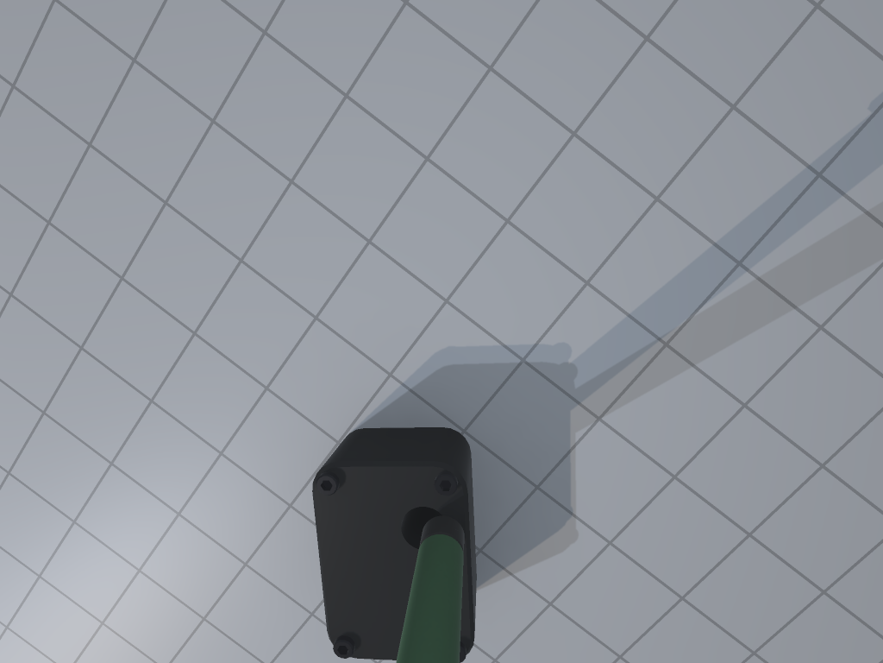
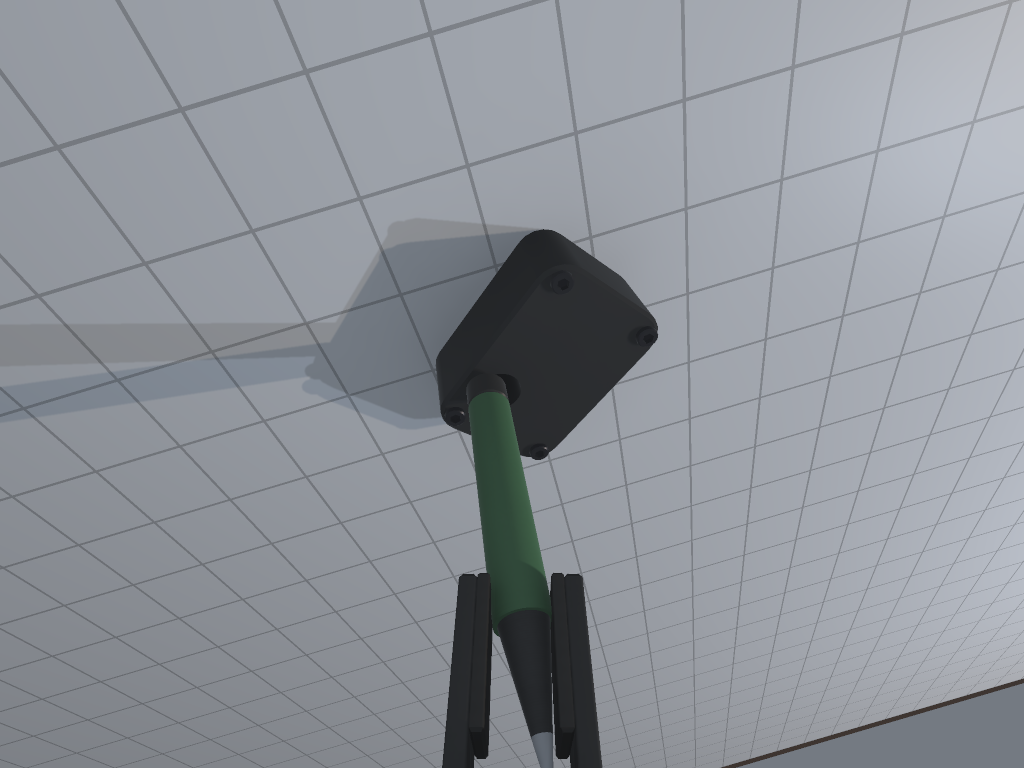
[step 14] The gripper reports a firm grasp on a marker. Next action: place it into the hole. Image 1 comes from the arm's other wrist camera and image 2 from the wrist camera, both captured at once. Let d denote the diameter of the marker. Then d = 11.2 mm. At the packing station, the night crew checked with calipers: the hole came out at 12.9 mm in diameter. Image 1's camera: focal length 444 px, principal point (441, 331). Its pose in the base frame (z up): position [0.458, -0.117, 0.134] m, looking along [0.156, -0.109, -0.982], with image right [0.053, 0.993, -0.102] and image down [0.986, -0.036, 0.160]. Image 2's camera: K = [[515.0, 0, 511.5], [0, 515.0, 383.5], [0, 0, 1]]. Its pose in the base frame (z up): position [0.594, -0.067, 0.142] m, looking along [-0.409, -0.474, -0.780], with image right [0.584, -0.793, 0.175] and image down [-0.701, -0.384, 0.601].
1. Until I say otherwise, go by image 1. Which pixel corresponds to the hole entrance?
(424, 528)
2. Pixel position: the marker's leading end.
(443, 533)
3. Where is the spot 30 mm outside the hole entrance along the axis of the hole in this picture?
(404, 616)
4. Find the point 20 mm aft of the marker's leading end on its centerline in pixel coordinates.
(437, 586)
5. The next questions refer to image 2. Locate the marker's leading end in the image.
(485, 387)
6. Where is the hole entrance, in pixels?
(499, 391)
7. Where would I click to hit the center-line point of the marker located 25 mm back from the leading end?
(495, 449)
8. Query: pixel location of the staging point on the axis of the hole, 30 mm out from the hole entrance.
(518, 466)
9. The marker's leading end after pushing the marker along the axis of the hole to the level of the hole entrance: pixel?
(485, 383)
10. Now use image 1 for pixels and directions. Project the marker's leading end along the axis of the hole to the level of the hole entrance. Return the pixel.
(444, 530)
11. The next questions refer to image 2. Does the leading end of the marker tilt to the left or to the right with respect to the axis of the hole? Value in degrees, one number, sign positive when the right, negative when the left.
2
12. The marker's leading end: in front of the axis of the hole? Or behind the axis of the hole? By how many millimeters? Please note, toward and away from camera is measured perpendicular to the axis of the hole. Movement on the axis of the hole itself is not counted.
4 mm in front
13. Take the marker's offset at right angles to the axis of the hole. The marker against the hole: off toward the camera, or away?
toward the camera
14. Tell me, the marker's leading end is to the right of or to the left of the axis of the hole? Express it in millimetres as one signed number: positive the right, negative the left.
-3
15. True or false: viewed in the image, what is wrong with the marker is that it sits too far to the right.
False
